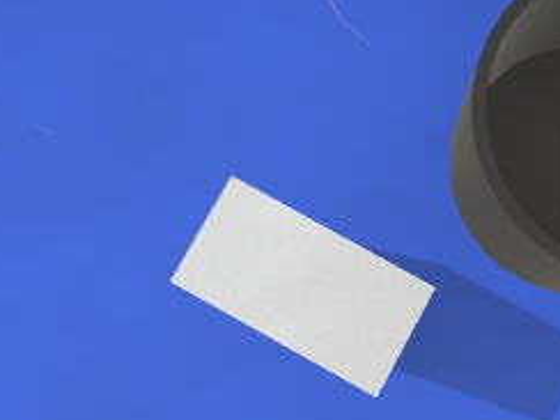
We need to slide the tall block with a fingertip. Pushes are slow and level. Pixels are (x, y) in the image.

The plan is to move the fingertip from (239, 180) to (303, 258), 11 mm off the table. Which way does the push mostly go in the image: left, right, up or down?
down

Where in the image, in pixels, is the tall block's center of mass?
(324, 292)

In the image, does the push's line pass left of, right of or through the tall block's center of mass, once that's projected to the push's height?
Through it

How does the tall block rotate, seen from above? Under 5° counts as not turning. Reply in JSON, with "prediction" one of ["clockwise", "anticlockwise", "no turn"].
{"prediction": "no turn"}
